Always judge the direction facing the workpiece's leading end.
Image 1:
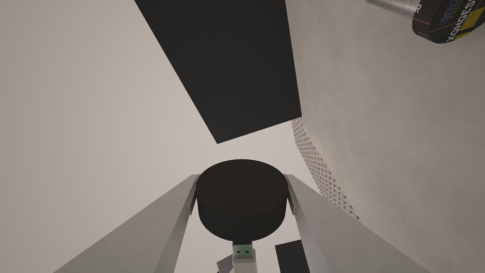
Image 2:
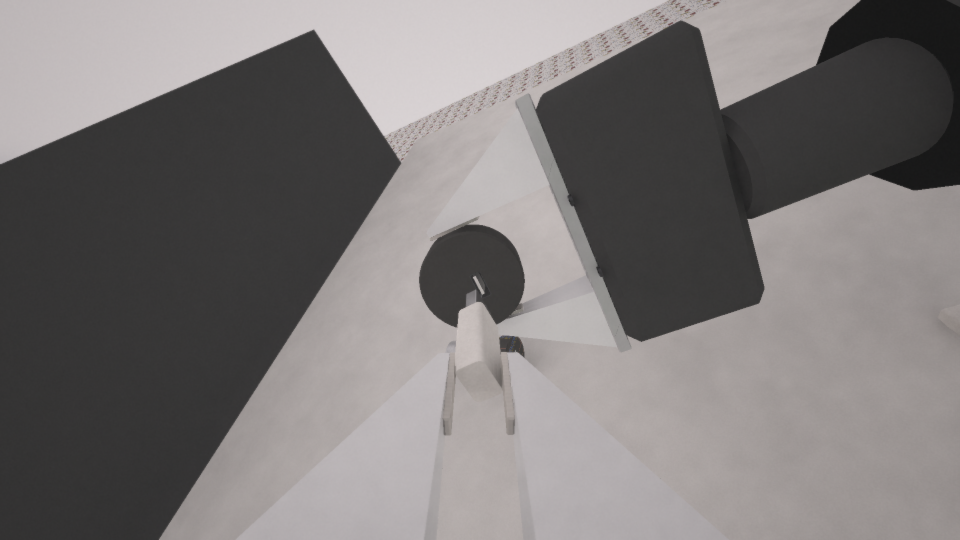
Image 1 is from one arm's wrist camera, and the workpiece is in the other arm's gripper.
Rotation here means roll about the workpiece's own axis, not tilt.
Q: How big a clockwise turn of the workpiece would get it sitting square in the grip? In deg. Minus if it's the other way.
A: -28
